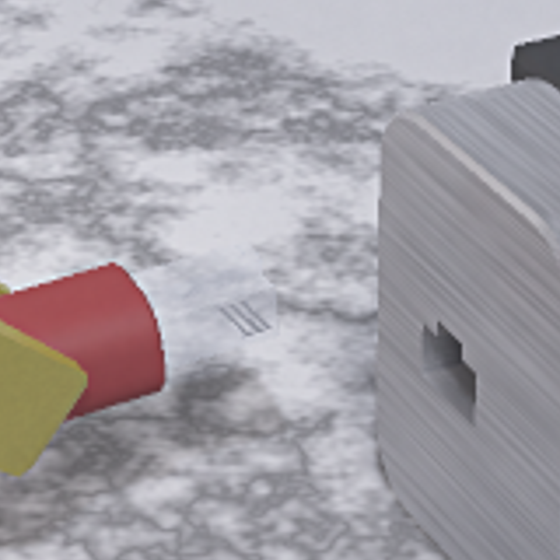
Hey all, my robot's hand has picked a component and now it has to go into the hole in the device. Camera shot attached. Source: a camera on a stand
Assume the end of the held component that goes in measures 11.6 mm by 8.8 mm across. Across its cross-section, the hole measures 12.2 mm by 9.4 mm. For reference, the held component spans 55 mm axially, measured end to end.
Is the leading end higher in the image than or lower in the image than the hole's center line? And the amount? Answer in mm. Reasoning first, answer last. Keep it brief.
Leading end at (259, 289), hole at (448, 374)
Gap along the axis ≈ 11.9 mm
Pushed straight in, it lands at (349, 265)
Its miss has a component of 131.6 px up in the image
Scale that way ≈ 8.62 px/mm
Offset = 131.6 / 8.62 = 15.3 mm
Final answer: 15.3 mm higher
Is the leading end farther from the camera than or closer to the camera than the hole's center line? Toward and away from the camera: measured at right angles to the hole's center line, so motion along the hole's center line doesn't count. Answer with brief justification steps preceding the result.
Leading end at (259, 289), hole at (448, 374)
Gap along the axis ≈ 11.9 mm
Pushed straight in, it lands at (349, 265)
Its miss has a component of 66.2 px farther from the camera
Scale that way ≈ 3.56 px/mm
Offset = 66.2 / 3.56 = 18.6 mm
Final answer: farther
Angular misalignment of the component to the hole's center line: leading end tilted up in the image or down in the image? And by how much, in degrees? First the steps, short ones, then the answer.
Leading end at (259, 289)
20 mm back along its center line: (100, 337)
If it were straight, that would be at (102, 330)
The difference has a component of 5.9 px down in the image
At about 8.71 px/mm, that's 5.9 / 8.71 = 0.7 mm
Its rear end leans asin(0.7 / 20) = 2° that way, so its leading end points up in the image
Final answer: 2° up
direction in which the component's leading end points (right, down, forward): [0.90, -0.27, 0.33]
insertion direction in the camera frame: [0.88, -0.23, 0.41]
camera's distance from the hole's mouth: 32.1 cm
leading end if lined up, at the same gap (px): (354, 401)
